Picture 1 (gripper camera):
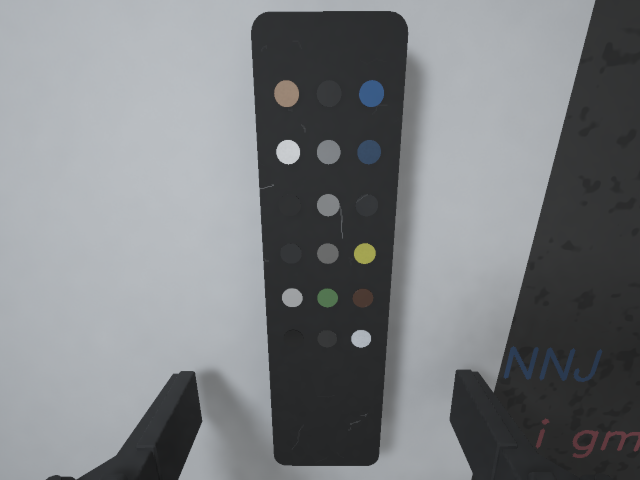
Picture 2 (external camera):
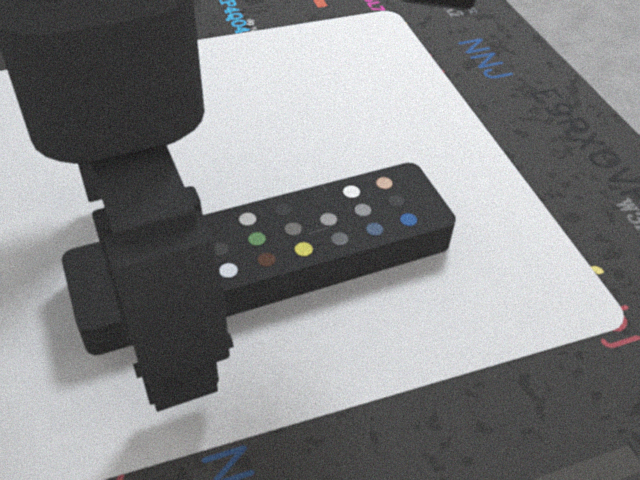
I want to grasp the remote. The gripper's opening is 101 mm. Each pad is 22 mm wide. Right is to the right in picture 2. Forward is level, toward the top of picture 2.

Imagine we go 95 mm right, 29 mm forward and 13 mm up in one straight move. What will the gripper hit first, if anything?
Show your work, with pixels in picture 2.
Path of the gripper's tip: [146, 278] to [380, 210]
Height above the table: 11 mm to 23 mm
Nothing is in the way.
Answer: Nothing
